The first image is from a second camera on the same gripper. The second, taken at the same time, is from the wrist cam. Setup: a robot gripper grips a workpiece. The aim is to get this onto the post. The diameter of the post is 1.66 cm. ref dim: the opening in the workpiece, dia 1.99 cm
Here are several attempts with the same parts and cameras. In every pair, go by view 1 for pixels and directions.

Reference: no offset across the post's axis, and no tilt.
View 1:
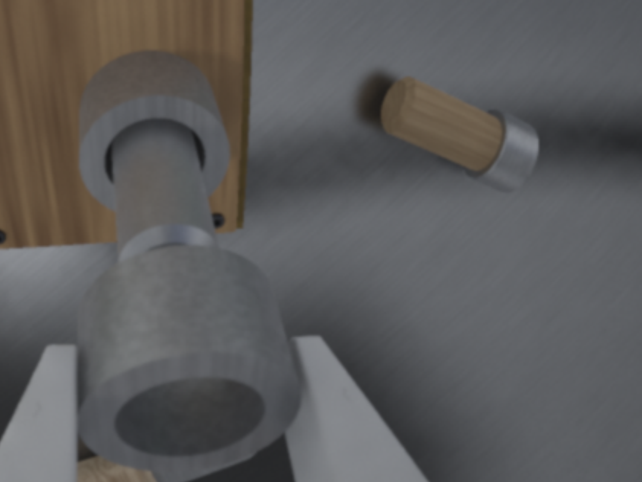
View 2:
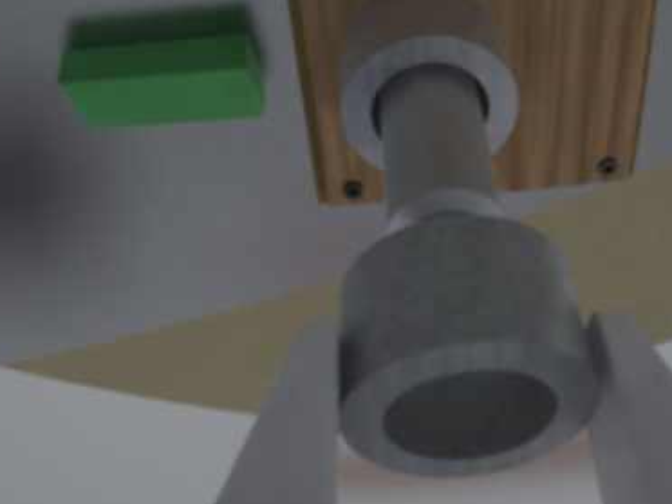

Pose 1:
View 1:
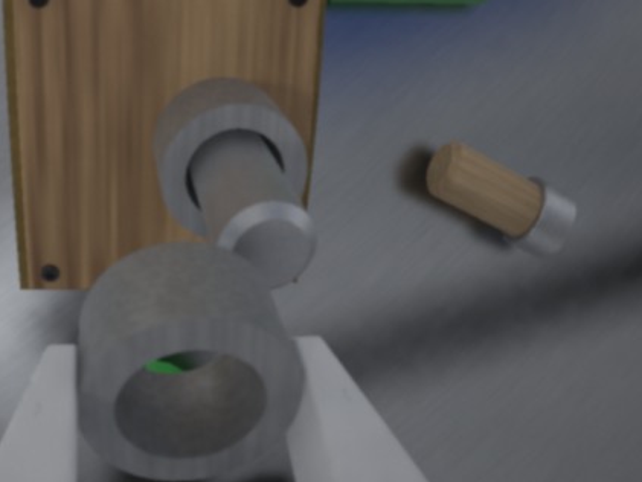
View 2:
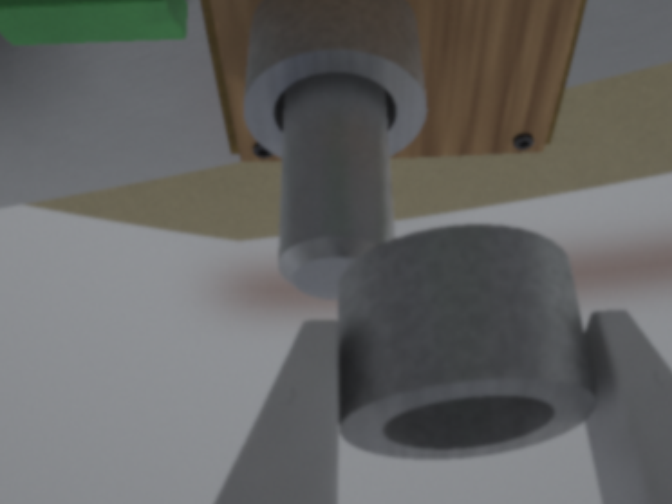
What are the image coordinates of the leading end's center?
[177, 324]

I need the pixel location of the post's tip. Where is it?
[270, 254]

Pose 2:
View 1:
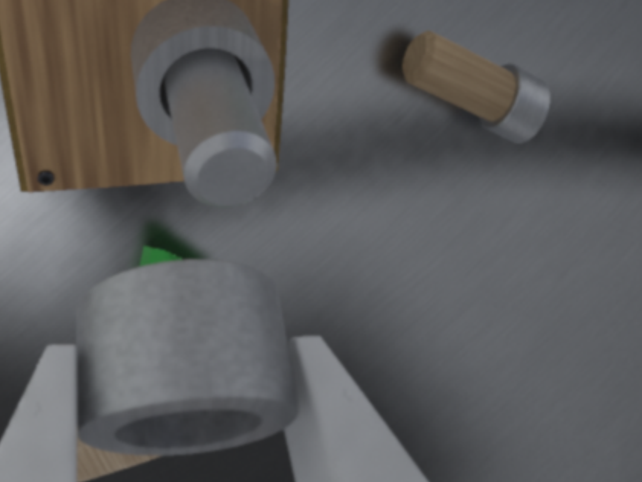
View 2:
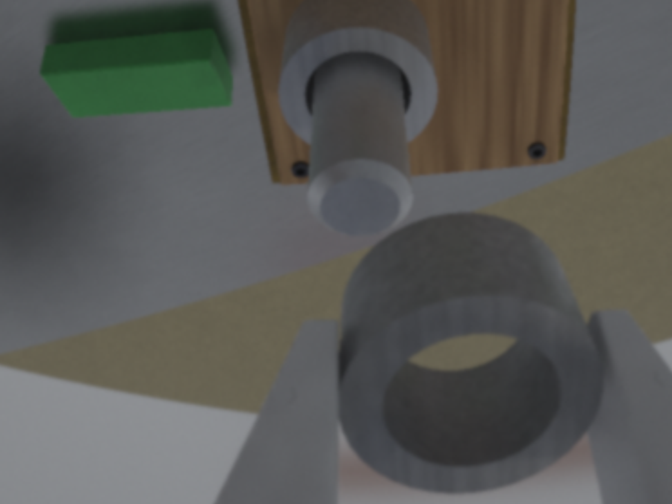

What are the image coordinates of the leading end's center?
[177, 307]

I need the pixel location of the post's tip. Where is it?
[232, 177]

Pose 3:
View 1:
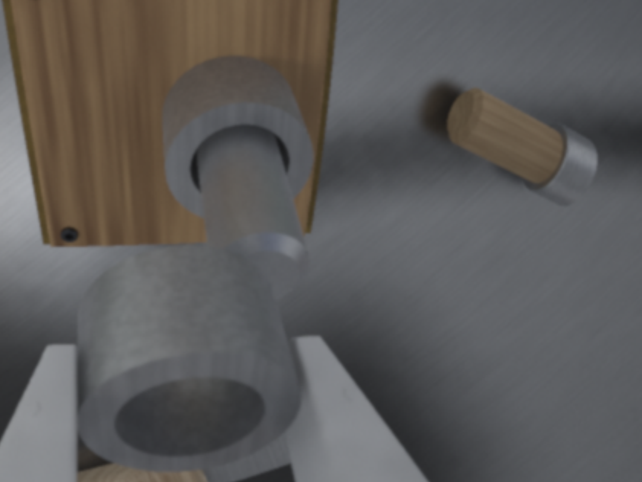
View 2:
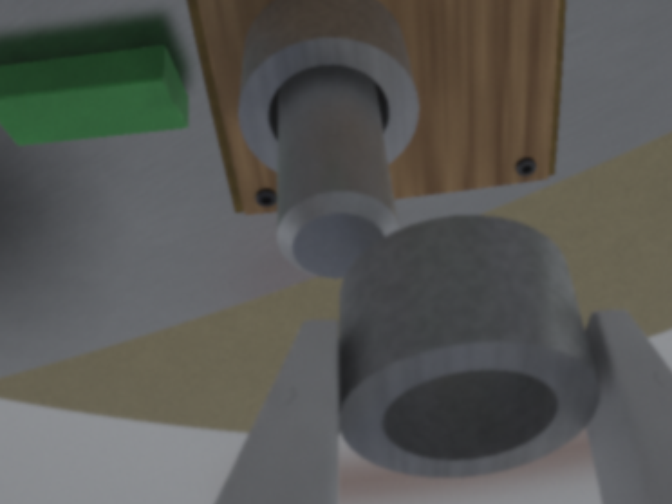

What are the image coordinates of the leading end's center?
[176, 315]

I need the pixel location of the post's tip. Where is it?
[261, 278]
